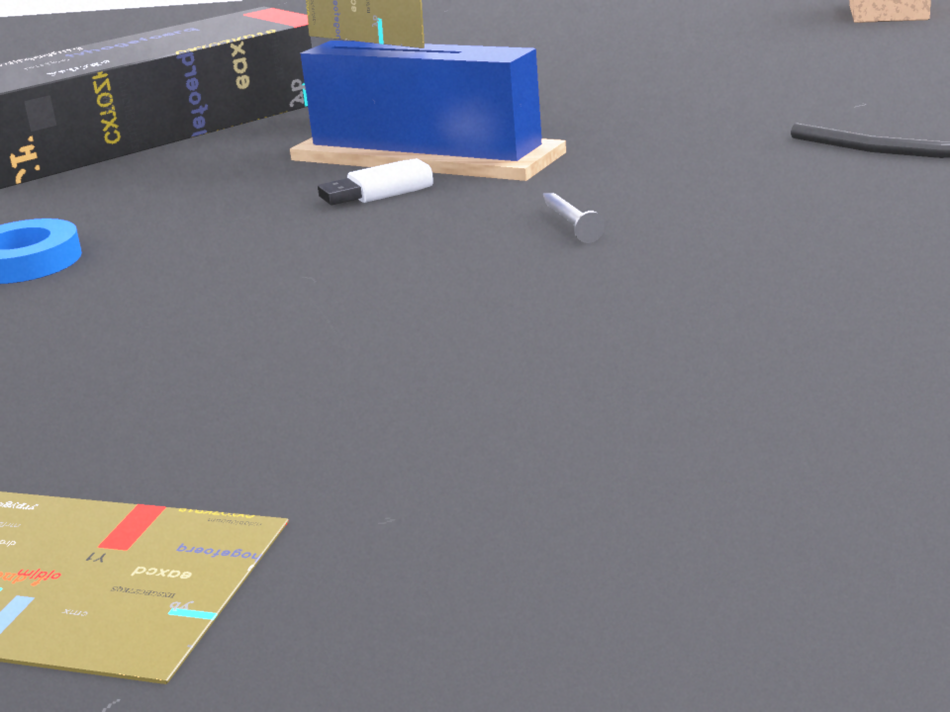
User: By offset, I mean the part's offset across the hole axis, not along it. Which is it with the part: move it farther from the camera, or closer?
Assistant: Move it closer to the camera, 7.8 mm.

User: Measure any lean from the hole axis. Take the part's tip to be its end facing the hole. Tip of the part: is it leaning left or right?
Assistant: Left.

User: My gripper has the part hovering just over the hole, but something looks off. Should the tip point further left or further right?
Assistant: Further right.

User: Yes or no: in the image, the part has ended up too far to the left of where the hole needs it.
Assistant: Yes

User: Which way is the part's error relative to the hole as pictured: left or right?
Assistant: Left
